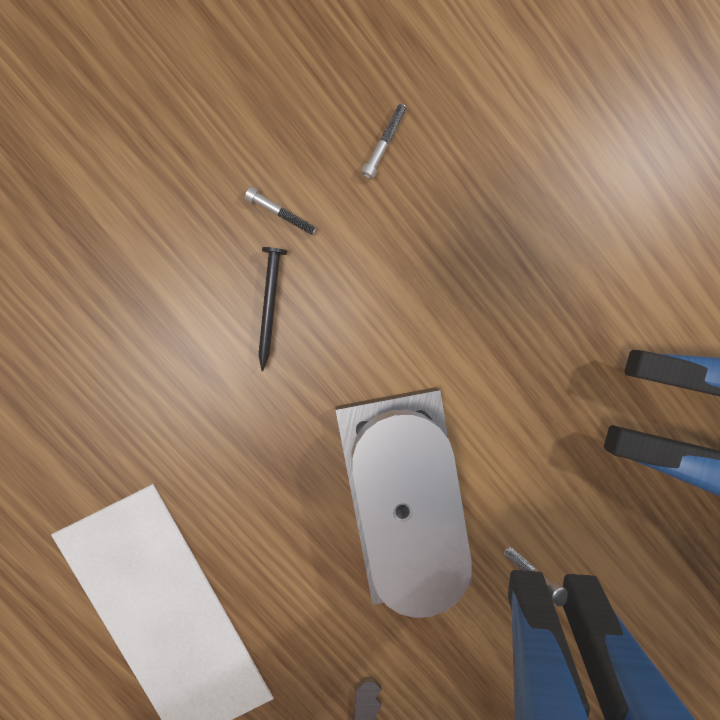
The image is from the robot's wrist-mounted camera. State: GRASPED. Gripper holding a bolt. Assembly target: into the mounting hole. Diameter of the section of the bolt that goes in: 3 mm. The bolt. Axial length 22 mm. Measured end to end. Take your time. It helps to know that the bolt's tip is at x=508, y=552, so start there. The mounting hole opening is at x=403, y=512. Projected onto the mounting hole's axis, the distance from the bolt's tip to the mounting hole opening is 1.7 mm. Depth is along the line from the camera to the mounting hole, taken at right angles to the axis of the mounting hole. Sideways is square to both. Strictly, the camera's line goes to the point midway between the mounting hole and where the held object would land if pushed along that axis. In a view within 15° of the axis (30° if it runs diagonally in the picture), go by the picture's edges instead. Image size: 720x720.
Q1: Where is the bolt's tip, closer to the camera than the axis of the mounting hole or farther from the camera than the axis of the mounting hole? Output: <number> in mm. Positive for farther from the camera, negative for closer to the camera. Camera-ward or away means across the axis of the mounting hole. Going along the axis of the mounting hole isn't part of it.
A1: 23.9
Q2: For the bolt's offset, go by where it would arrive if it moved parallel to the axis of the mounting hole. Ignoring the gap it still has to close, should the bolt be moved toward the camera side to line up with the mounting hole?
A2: Yes
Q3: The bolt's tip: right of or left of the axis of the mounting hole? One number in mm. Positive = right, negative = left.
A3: 20.3
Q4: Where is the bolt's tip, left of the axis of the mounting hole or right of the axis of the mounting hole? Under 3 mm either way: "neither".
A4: Right
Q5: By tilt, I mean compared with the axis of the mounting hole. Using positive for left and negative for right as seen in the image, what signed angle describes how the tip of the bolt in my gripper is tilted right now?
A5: 10°
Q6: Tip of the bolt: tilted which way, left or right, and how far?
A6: 10° to the left
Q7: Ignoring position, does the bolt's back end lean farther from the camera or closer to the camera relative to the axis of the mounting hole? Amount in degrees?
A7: 6° farther
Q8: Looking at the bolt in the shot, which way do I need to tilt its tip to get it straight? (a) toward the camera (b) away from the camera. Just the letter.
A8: b
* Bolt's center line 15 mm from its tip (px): x=542, y=581
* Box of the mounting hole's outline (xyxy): [395, 505, 410, 519]
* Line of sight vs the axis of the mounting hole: 24°
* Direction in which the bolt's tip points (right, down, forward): [-0.26, -0.10, 0.96]
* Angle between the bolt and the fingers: 24°
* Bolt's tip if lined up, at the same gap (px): x=403, y=515
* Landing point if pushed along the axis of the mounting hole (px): x=506, y=549
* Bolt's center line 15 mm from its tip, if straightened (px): x=530, y=582
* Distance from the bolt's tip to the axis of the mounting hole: 31.4 mm
